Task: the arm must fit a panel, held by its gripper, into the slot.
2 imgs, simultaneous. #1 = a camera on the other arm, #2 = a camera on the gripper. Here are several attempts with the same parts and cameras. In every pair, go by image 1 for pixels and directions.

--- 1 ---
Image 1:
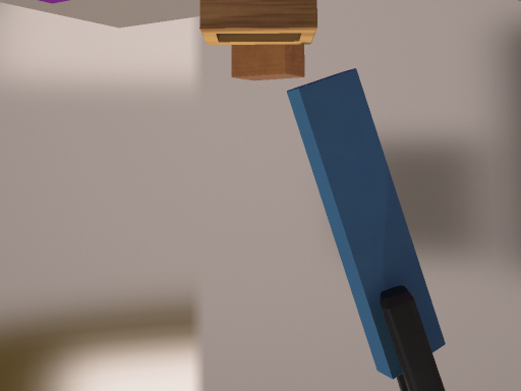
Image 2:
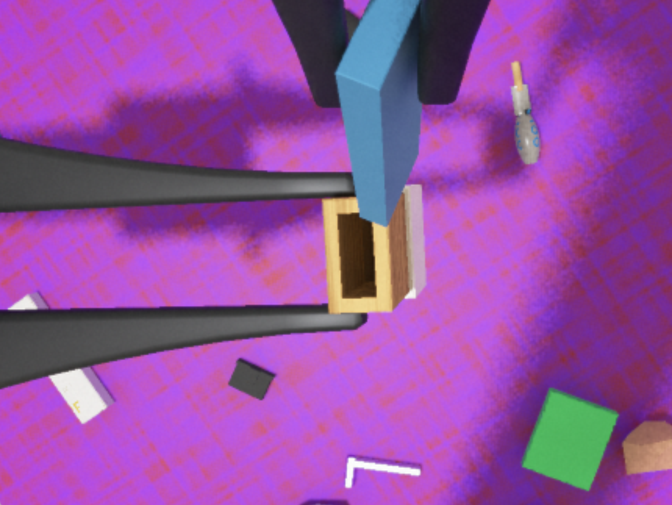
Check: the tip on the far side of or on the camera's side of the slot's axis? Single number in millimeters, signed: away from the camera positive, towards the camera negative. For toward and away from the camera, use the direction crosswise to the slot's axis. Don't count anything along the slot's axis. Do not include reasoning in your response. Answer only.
10.1

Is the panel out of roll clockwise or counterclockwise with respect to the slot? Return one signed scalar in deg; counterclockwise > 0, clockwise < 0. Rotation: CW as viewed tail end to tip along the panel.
-24

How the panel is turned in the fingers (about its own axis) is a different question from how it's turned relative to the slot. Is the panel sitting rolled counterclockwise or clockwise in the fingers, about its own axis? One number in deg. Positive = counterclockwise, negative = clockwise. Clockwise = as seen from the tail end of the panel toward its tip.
-24

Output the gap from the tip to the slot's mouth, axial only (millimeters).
8.2 mm

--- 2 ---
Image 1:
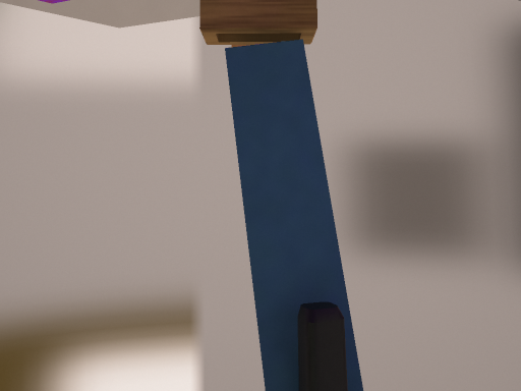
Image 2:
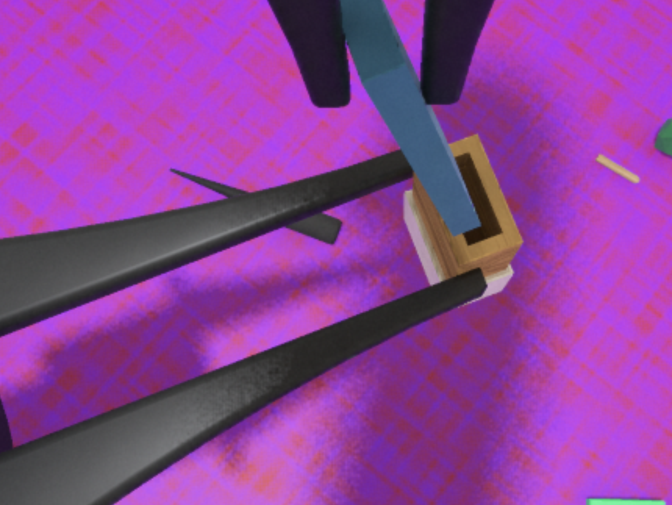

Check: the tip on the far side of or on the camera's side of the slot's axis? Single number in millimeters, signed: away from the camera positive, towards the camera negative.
-3.3

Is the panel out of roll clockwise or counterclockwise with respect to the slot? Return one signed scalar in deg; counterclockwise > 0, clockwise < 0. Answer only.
-1

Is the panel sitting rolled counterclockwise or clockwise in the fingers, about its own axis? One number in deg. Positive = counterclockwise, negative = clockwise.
17

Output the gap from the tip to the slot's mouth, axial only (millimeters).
3.3 mm

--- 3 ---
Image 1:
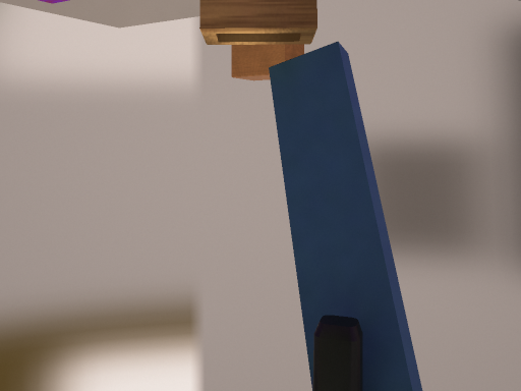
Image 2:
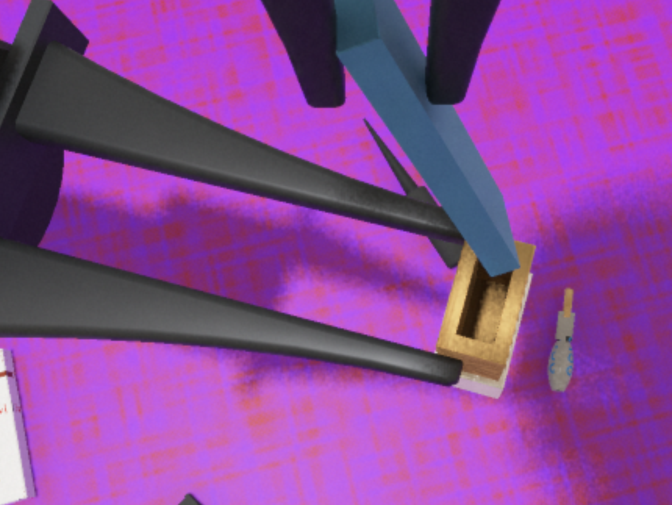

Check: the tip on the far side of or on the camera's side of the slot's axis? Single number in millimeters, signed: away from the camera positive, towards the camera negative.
-0.4

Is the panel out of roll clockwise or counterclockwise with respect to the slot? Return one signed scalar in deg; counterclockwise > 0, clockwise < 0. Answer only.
28

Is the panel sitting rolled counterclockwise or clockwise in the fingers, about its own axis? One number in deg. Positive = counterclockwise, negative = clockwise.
7

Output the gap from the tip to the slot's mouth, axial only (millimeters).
5.4 mm

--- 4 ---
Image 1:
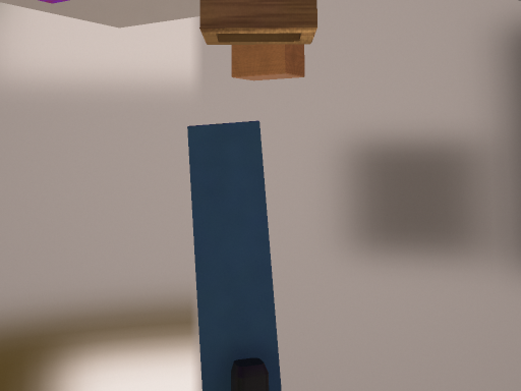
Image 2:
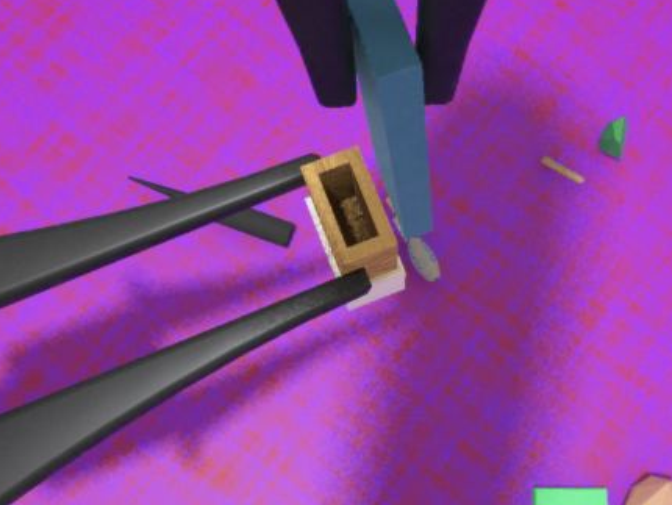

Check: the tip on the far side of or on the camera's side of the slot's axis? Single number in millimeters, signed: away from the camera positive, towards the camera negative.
10.7

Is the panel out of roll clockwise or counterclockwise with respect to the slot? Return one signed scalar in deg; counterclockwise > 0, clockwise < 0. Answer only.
-2

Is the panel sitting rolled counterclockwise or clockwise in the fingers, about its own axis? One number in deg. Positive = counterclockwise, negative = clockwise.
18

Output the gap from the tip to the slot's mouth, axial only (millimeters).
18.9 mm

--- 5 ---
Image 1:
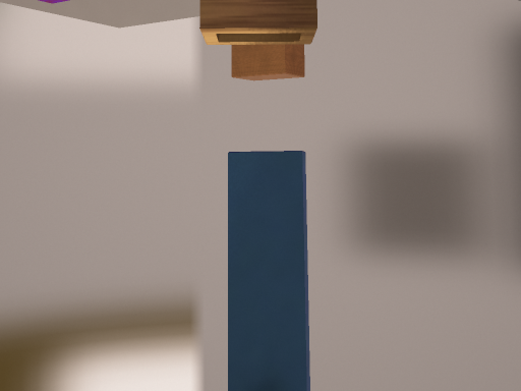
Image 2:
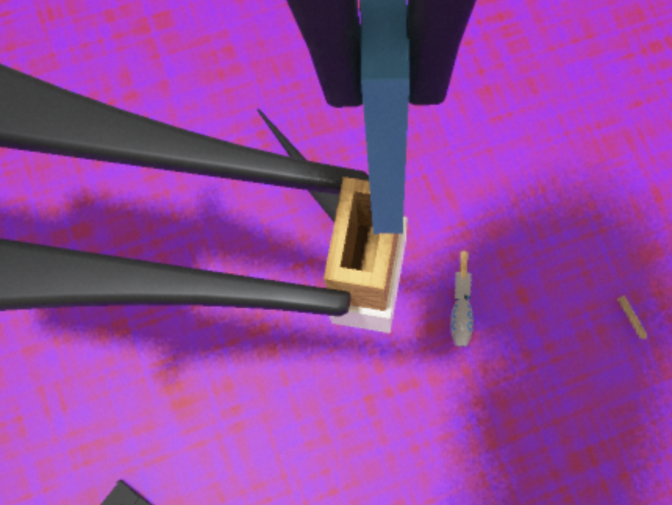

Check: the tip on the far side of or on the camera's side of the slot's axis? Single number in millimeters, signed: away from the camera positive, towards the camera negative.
5.5

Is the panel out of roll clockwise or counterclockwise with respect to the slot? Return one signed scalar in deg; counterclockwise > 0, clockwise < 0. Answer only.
11

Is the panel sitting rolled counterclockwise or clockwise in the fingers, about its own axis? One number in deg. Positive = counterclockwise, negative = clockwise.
0

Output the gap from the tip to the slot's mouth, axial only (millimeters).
25.6 mm

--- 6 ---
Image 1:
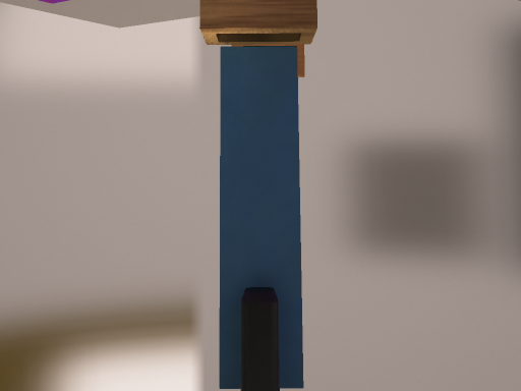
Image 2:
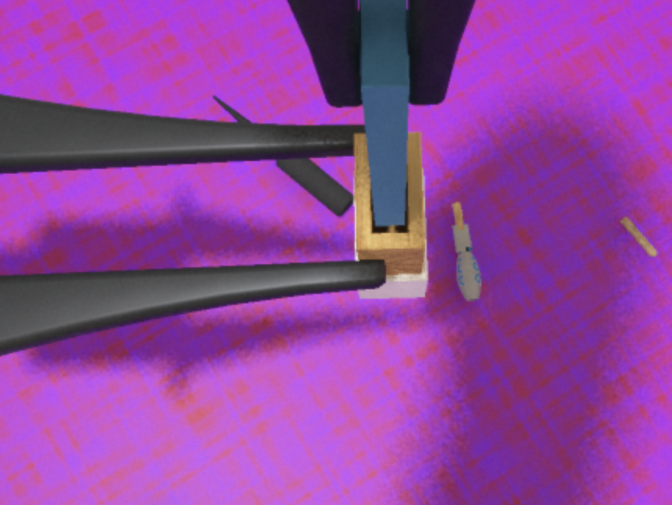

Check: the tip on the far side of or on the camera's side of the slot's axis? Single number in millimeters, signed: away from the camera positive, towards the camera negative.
0.0

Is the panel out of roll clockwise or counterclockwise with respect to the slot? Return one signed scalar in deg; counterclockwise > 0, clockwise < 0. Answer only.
0

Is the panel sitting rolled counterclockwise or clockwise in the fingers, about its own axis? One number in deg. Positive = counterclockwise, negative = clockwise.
0

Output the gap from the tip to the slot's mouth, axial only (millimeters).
2.6 mm
